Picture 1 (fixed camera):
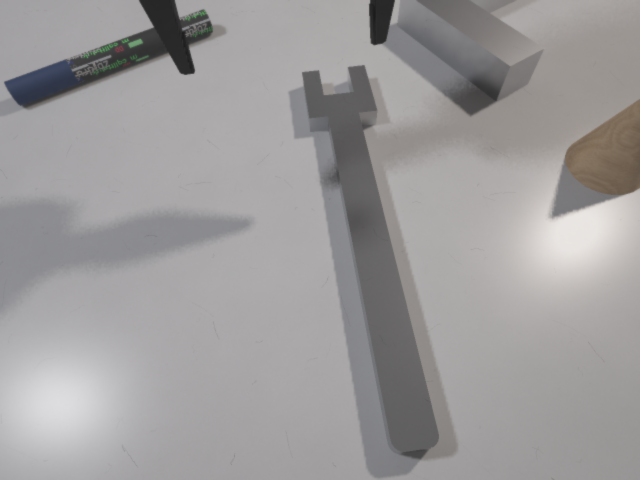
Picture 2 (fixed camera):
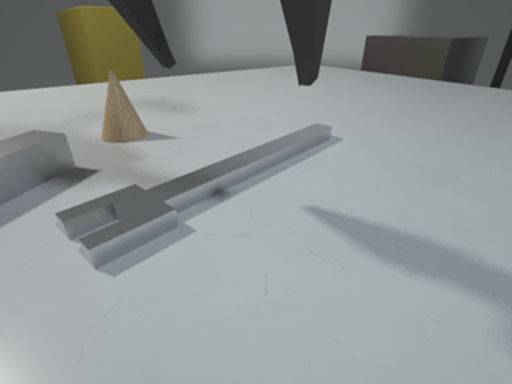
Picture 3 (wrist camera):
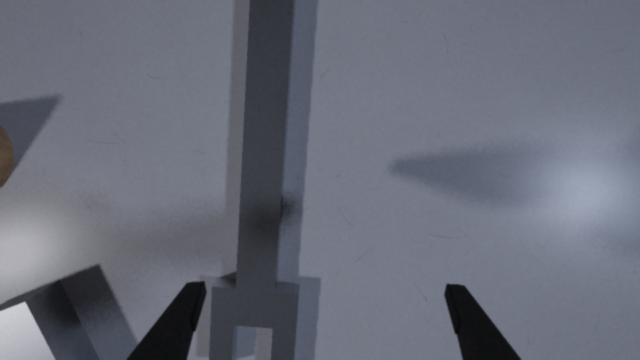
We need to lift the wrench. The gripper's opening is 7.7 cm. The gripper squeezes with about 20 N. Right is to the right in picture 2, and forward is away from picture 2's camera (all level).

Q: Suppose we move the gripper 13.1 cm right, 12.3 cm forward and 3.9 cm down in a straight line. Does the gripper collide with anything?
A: No
